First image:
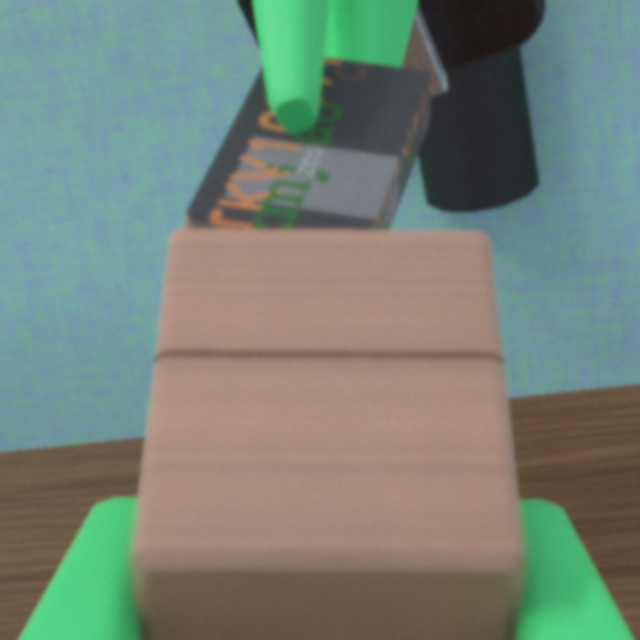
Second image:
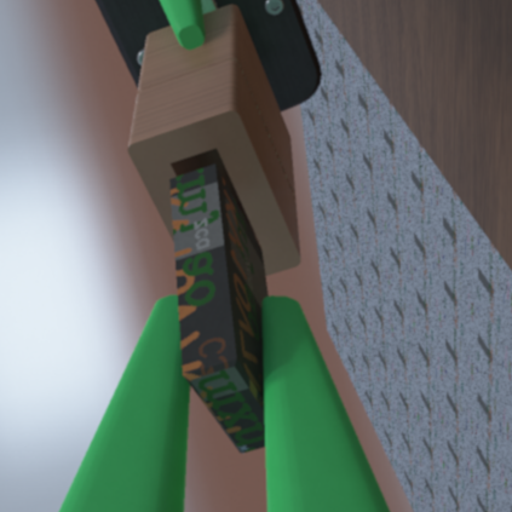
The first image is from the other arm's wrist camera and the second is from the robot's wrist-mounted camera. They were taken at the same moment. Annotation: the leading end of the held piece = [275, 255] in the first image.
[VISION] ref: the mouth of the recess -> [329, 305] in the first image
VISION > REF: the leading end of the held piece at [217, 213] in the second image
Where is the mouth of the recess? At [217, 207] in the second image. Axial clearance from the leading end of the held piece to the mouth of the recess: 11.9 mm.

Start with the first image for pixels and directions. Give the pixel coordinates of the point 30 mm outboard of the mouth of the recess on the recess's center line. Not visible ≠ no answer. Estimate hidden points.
[330, 145]
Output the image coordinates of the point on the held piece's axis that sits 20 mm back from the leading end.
[318, 158]
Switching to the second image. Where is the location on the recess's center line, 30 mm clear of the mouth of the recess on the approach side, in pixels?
[214, 318]
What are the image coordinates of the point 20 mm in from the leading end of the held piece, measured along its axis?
[228, 311]
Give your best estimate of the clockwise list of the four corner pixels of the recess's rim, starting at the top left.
[170, 163], [216, 147], [262, 249], [218, 263]
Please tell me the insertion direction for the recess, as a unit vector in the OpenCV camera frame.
[-0.04, -0.58, 0.82]
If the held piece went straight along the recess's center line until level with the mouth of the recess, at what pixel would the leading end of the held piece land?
[218, 174]
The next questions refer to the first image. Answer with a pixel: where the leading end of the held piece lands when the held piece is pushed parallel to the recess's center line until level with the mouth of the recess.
[272, 324]
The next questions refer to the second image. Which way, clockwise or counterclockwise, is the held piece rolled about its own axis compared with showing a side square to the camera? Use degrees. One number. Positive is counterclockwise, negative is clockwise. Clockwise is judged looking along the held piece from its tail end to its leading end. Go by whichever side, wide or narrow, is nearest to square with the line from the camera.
17
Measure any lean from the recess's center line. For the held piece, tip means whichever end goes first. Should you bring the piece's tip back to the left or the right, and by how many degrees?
The right, 5°
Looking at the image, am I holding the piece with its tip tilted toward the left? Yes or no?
Yes
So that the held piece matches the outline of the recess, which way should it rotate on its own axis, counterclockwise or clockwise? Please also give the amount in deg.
0°
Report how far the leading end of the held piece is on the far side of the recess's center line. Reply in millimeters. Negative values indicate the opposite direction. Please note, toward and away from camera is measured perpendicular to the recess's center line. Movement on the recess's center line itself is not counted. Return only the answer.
-6.6
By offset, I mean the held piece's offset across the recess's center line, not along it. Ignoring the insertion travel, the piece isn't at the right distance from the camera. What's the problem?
It's too close to the camera.
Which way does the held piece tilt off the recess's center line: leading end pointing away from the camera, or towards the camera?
towards
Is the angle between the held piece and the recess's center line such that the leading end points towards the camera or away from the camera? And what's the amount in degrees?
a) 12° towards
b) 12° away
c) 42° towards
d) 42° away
a
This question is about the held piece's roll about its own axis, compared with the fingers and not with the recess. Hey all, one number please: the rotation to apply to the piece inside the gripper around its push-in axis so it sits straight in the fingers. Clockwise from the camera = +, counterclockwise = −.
21°
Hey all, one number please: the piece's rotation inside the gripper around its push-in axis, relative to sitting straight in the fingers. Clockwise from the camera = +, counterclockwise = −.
-21°
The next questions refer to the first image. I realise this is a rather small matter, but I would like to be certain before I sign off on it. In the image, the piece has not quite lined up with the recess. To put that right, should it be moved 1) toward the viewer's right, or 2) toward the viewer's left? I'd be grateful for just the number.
1
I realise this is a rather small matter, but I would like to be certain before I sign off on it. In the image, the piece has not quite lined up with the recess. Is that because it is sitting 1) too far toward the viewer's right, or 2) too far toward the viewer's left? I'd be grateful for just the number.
2
